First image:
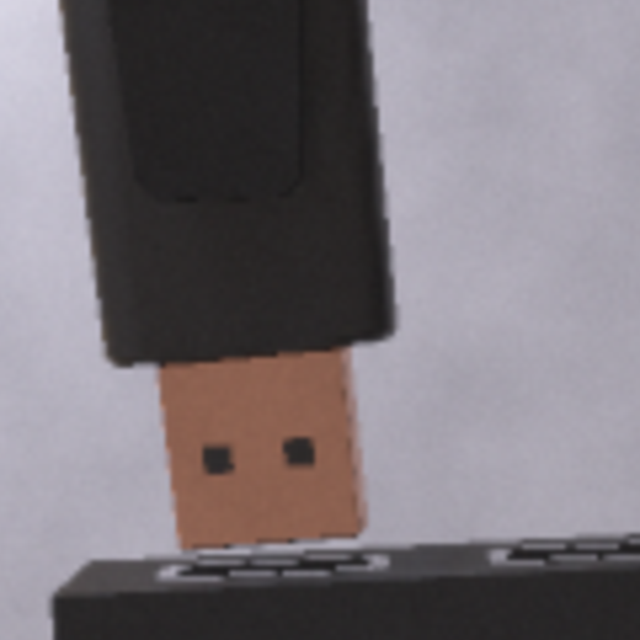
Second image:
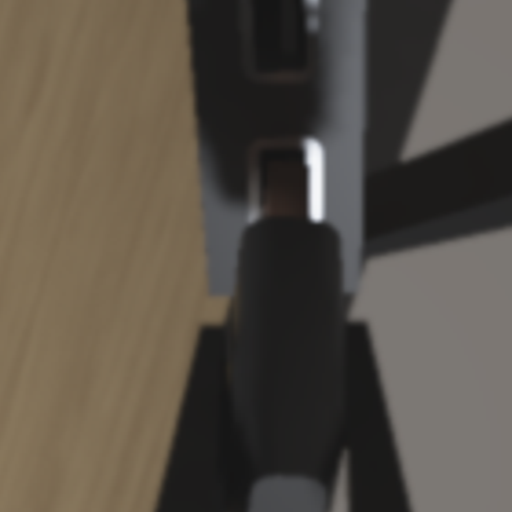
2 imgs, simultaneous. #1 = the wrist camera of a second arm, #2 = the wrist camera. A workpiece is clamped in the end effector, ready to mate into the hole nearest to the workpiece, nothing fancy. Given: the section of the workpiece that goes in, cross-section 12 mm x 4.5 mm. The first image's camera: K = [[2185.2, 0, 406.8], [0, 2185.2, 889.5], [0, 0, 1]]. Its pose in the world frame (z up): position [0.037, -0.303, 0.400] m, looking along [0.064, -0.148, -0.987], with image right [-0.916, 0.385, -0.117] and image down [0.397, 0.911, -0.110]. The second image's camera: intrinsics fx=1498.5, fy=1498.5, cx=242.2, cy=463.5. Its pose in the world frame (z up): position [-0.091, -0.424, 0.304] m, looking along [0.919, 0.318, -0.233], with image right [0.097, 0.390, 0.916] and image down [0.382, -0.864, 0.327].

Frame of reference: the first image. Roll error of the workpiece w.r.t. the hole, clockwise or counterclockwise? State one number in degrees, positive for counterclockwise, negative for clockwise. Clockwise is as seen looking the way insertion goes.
-7
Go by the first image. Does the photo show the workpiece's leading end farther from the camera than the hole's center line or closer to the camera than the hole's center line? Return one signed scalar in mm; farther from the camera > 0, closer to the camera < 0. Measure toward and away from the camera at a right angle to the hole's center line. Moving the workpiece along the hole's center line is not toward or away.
-0.1
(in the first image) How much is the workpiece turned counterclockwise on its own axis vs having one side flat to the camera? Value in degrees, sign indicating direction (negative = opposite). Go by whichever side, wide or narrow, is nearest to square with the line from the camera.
-11
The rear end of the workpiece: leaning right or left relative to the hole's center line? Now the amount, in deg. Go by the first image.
left, 3°
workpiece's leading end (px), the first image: [275, 541]
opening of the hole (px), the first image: [274, 568]
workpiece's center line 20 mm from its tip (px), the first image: [239, 223]
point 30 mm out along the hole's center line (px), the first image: [242, 83]
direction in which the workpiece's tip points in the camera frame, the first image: [0.10, 0.96, 0.27]
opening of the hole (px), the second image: [284, 197]
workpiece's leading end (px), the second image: [285, 206]
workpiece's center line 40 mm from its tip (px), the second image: [284, 499]
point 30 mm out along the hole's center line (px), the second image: [283, 393]
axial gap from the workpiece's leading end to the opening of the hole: 1.8 mm
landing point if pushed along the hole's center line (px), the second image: [285, 196]
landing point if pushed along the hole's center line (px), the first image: [276, 568]
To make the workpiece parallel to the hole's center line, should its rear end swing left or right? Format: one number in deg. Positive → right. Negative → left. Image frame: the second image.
0
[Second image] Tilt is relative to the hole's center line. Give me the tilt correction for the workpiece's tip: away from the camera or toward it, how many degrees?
Away from the camera, 3°
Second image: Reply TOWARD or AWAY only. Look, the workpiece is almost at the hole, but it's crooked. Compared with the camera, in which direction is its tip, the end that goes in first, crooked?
TOWARD
